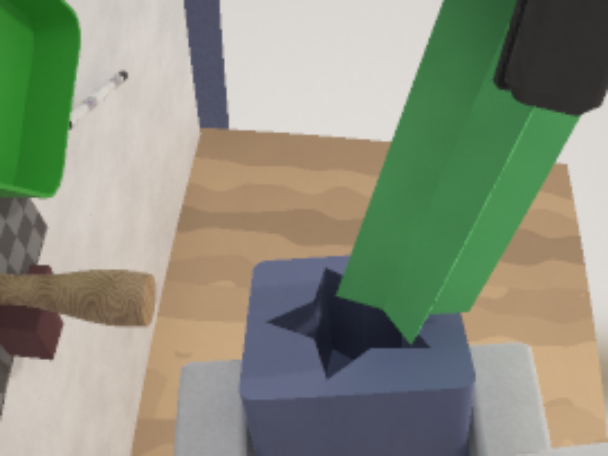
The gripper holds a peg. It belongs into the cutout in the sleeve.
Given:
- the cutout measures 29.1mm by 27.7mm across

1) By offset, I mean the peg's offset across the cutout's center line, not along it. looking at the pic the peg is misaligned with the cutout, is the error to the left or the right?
to the right
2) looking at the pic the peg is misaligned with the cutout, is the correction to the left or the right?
to the left
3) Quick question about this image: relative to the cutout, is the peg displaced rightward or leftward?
It's displaced rightward.
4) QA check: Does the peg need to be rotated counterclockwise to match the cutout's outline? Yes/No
No
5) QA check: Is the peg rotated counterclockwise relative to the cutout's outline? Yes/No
Yes
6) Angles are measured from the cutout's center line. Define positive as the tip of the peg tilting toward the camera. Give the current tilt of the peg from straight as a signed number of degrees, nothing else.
-8
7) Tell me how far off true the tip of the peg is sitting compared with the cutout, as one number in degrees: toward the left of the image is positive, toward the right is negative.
17°
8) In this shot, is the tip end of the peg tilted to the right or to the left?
It's tilted to the left.
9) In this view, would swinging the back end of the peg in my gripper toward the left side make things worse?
No
